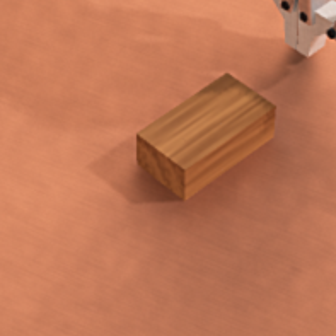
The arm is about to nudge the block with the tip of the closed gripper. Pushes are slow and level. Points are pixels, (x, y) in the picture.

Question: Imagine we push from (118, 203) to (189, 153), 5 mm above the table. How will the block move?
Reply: It slides along with almost no turn.

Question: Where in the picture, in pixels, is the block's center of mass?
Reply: (206, 135)

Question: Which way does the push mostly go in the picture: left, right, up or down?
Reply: right
